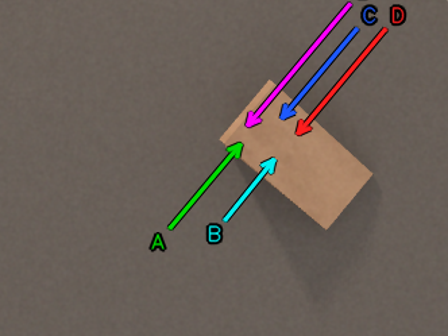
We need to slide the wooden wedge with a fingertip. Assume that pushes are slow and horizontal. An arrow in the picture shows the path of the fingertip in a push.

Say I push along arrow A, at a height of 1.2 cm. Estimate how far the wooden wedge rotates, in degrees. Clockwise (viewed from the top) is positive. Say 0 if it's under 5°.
23
